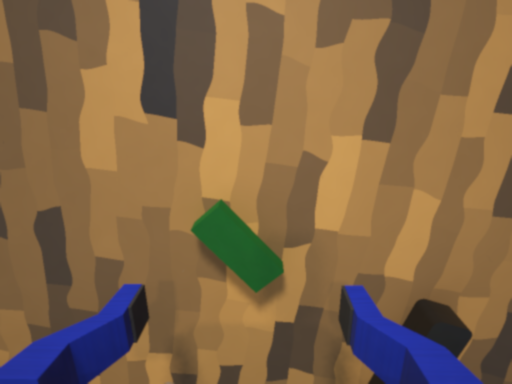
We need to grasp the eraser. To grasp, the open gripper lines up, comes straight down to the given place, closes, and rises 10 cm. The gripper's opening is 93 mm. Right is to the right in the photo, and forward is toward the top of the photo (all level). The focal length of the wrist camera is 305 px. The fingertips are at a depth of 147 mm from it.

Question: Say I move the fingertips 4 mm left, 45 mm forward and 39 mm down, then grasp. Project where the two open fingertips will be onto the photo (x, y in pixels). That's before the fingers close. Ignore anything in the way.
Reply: (156, 188) and (323, 187)

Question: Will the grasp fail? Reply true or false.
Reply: true

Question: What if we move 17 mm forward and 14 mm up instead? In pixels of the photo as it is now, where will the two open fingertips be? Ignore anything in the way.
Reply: (131, 290) and (351, 292)

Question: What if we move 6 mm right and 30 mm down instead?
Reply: (176, 267) and (338, 268)

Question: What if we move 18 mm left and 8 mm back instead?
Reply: (112, 313) and (300, 315)
